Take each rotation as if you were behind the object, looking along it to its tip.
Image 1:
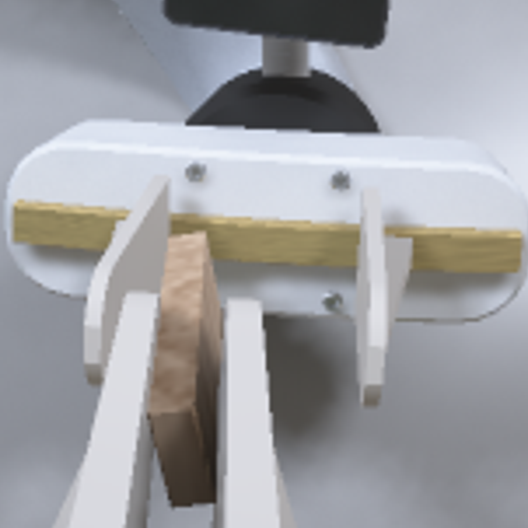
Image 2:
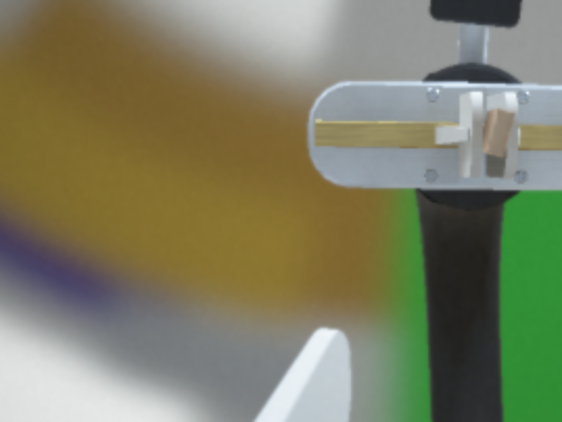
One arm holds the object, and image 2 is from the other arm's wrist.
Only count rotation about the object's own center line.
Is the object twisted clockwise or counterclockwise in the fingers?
Counterclockwise
